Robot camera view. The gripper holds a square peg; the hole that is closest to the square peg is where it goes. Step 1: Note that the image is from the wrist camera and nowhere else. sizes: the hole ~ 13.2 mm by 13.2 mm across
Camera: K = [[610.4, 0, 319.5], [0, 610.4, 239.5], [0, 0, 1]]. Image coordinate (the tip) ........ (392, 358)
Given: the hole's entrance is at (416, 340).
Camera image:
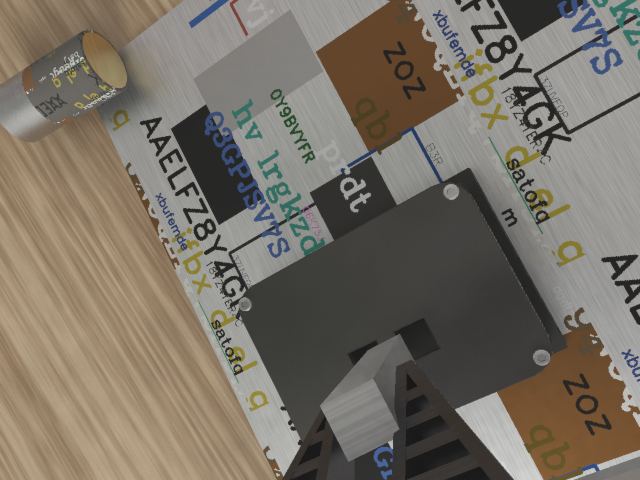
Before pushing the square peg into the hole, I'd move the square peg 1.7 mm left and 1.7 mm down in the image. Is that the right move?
No. That move goes the wrong way. Tilt the square peg's tail end 8.2° left and 6.6° down in the image, pivoting on its tip. Move the square peg 1.7 mm right and 1.7 mm down in the image. Then push it straight in.
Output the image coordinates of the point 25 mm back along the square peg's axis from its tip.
(386, 370)
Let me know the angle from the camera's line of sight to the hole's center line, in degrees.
16.6
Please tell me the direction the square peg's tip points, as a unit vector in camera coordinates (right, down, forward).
[0.19, 0.05, 0.98]
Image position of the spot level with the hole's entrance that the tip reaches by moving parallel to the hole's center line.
(411, 336)
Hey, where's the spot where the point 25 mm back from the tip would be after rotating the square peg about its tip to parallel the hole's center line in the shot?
(374, 379)
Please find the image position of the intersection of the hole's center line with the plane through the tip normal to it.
(397, 363)
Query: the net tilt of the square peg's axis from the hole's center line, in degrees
10.6
